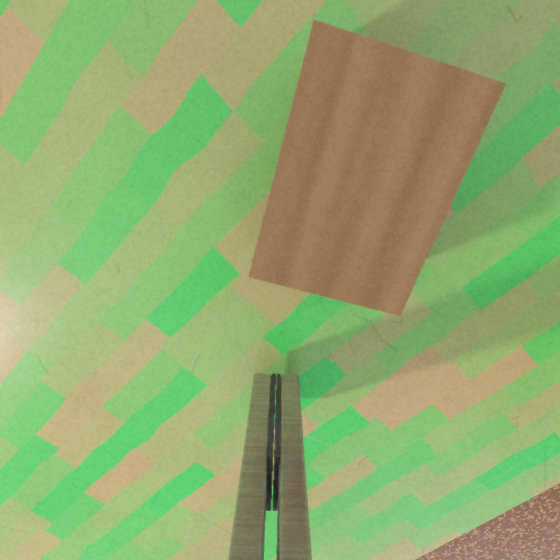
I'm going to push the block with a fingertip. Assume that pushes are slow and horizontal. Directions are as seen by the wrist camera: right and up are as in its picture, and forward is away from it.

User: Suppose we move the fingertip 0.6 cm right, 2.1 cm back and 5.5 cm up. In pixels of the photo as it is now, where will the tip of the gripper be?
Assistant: (298, 193)

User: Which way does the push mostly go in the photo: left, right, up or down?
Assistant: up

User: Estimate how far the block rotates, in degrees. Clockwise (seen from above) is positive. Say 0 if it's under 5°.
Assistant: 21
